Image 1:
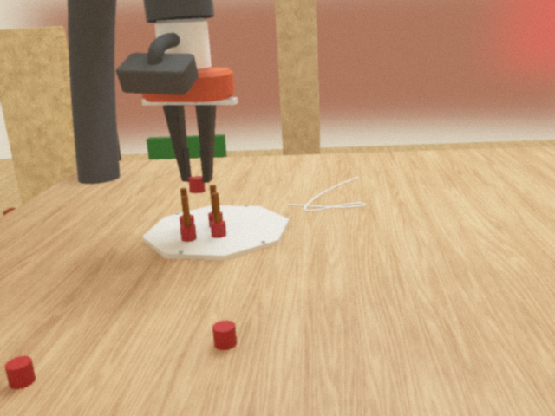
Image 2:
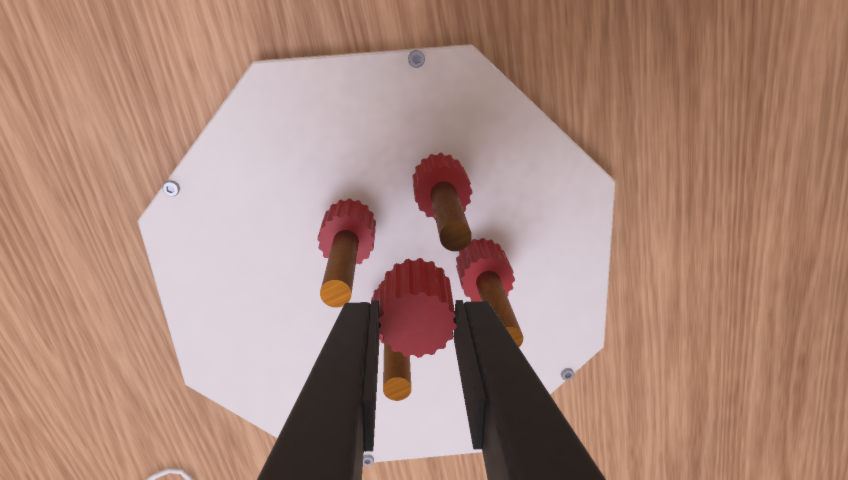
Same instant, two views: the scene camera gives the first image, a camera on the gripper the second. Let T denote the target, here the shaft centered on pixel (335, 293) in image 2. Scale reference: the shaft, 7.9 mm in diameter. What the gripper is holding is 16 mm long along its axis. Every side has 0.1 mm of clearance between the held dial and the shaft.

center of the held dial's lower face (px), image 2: x=415, y=289
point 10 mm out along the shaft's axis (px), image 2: x=331, y=314
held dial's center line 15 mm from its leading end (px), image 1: x=196, y=178
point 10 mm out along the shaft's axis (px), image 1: x=214, y=184
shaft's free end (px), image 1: x=215, y=193
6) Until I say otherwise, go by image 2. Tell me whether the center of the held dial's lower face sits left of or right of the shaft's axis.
right
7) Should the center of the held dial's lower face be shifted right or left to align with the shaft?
left
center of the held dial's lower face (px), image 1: x=197, y=191
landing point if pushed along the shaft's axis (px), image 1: x=197, y=193
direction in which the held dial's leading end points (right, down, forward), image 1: [0.02, 0.96, 0.27]
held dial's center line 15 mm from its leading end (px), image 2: x=417, y=323
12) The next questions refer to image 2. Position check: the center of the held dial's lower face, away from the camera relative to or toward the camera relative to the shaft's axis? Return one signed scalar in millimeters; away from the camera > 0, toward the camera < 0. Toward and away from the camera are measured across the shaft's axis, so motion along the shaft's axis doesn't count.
-3.5
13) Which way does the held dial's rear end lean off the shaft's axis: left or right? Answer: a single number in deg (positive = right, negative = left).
-1
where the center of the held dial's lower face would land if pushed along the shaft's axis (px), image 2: x=415, y=285
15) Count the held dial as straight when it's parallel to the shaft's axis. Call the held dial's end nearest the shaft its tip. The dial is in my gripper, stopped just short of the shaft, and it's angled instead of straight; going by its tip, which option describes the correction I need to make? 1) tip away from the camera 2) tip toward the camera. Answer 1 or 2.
1
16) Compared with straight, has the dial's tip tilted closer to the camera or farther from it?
Closer to the camera.
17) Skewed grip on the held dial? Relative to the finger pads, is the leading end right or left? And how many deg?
0°
